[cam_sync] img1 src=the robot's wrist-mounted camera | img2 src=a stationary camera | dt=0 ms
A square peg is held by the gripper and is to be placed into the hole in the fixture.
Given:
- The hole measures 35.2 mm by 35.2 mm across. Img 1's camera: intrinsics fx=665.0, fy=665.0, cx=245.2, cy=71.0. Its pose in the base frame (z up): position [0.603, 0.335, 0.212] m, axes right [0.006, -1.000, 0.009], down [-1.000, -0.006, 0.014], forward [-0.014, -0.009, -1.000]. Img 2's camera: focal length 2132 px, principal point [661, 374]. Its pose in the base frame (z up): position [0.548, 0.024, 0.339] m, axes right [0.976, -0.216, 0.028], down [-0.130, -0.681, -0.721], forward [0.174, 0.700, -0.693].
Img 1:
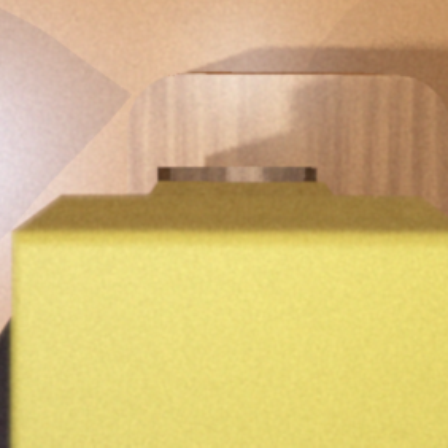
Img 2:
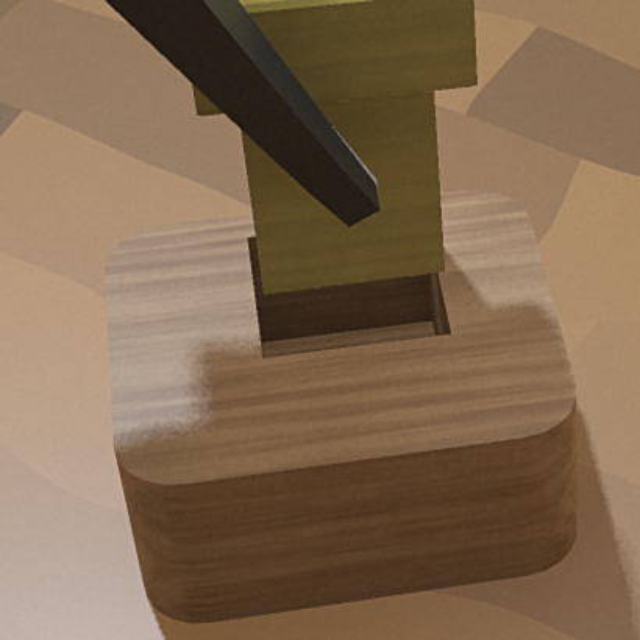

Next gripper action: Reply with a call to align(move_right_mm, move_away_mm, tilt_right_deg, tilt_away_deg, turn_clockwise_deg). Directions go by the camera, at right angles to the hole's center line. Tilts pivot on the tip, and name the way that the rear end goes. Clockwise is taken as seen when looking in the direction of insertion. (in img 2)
align(-0.7, 0.8, 0, 0, 0)
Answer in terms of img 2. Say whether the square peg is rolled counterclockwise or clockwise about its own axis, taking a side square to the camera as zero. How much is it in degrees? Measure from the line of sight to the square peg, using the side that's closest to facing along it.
2.7° counterclockwise
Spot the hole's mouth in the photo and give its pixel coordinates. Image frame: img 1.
[237, 246]
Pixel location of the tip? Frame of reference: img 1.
[240, 262]
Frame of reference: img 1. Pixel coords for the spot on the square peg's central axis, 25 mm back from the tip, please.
[240, 309]
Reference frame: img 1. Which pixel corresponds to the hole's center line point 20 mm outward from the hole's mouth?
[236, 275]
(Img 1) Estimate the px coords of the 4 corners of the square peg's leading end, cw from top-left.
[164, 186], [317, 186], [316, 339], [164, 338]
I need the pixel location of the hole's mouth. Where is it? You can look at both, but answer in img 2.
[347, 284]
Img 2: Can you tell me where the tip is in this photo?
[345, 230]
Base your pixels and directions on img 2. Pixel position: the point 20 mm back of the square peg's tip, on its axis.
[336, 145]
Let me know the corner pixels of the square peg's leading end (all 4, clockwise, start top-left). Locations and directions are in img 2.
[256, 189], [415, 171], [438, 272], [270, 293]
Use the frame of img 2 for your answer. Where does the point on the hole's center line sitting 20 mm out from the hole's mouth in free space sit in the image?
[339, 203]
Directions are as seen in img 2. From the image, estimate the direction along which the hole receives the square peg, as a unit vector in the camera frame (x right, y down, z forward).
[-0.03, 0.72, 0.69]
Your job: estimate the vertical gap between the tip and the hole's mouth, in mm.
14.2
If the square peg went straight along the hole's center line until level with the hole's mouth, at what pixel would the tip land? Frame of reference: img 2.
[351, 287]
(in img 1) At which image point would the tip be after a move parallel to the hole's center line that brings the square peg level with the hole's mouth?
[240, 243]
